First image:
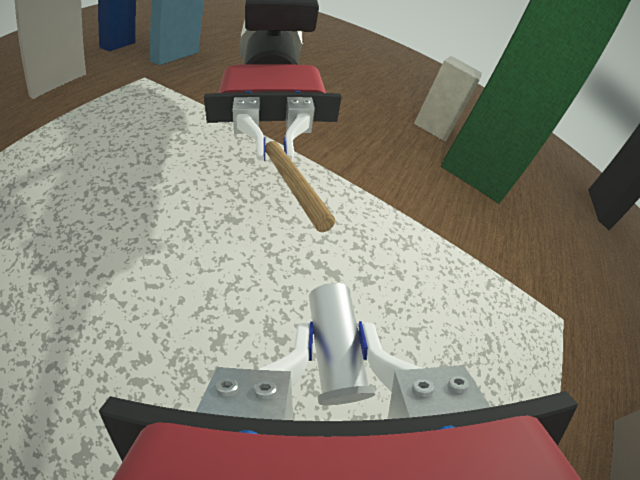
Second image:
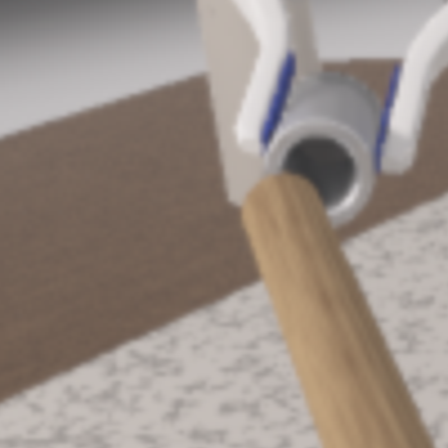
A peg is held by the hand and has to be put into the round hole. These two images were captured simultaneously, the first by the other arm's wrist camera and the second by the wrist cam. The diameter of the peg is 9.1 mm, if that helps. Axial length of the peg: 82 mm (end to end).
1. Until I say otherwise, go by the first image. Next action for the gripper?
Tilt the peg's back end 16.5 deg right and 10.2 deg to the near side, pivoting on its tip. Shift the peg 3 mm left and 2 mm to the far side. Then slide it straight in.
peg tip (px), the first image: [326, 225]
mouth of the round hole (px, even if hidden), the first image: [329, 292]
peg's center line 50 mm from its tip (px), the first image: [288, 170]
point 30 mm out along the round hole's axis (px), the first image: [318, 228]
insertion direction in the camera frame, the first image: [0.13, 0.80, -0.59]
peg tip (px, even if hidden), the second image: [279, 205]
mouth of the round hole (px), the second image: [318, 174]
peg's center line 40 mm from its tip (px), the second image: [355, 392]
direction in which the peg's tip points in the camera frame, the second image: [-0.24, -0.44, 0.86]
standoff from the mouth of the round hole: 30 mm
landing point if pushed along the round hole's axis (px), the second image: [295, 157]
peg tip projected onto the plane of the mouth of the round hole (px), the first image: [338, 289]
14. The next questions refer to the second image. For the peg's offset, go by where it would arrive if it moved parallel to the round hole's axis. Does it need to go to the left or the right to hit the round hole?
right
